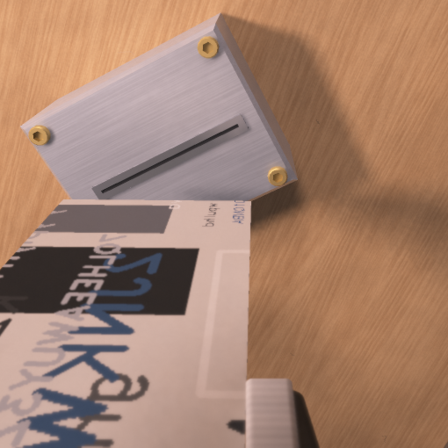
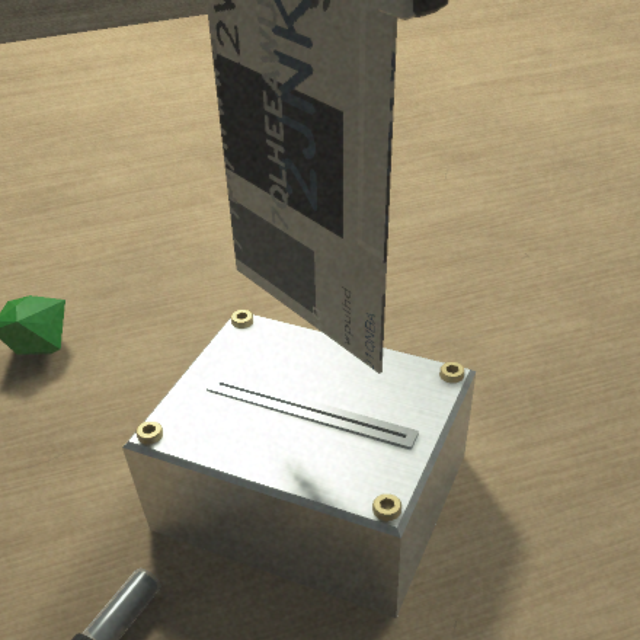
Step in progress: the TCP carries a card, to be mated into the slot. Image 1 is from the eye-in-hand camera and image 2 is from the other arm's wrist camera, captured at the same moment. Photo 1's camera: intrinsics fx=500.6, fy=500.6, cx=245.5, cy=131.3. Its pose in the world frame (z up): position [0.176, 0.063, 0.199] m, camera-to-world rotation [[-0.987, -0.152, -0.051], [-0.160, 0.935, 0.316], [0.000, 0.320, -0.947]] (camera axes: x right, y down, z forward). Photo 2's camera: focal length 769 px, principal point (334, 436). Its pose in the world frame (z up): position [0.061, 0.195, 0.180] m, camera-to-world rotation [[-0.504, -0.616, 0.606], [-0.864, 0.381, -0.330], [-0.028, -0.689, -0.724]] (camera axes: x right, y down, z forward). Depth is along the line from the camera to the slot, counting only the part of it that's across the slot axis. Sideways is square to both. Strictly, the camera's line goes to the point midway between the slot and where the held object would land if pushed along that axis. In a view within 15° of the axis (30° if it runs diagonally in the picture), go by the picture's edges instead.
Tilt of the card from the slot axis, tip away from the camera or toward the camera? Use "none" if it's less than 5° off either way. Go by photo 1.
none
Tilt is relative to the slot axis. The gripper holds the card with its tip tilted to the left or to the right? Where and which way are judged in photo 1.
The tip is tilted to the right.
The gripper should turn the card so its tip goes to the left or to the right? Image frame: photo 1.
So the tip goes to the left.
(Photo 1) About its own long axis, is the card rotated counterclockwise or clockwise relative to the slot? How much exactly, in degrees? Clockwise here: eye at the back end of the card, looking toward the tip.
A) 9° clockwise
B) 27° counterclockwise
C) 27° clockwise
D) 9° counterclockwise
C
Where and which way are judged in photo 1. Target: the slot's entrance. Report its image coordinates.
(168, 159)
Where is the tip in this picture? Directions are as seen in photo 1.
(157, 201)
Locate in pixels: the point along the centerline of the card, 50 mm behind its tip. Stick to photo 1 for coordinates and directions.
(107, 309)
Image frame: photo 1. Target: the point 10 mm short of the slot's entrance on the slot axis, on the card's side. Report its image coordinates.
(164, 170)
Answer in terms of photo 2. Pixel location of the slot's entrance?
(308, 408)
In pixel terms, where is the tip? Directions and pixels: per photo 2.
(303, 317)
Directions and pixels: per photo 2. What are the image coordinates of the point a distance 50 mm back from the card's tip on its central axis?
(293, 98)
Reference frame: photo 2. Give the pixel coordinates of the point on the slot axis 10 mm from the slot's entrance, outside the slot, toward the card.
(306, 380)
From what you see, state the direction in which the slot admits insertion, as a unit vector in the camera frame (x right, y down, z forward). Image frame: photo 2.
[0.03, 0.69, 0.72]
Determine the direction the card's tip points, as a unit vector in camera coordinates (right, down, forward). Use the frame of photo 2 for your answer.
[0.01, 0.72, 0.69]
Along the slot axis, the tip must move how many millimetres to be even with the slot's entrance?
31.0 mm
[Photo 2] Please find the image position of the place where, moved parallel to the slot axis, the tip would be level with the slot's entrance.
(310, 412)
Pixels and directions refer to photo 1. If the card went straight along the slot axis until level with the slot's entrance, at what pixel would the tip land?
(172, 160)
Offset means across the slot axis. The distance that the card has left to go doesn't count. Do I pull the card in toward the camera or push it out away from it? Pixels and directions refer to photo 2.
Push it out away from the camera, 1.3 mm.
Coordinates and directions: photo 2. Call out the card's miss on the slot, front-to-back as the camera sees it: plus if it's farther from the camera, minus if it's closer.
-1.3 mm
